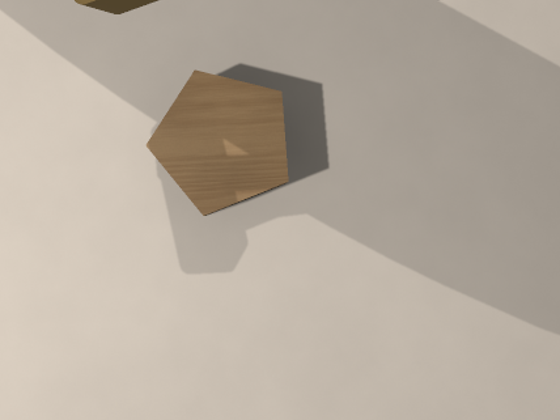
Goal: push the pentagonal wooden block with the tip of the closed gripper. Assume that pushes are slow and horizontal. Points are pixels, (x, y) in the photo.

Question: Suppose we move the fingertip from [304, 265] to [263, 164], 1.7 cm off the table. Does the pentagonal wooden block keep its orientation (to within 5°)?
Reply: No
